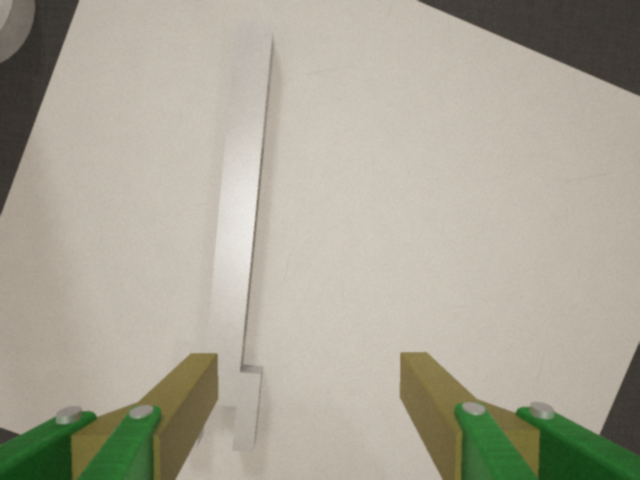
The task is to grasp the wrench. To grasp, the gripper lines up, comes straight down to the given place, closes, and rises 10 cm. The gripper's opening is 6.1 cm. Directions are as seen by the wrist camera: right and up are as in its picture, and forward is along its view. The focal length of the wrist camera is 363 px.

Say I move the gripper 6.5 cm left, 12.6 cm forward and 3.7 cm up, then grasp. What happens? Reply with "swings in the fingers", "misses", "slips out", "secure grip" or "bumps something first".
secure grip
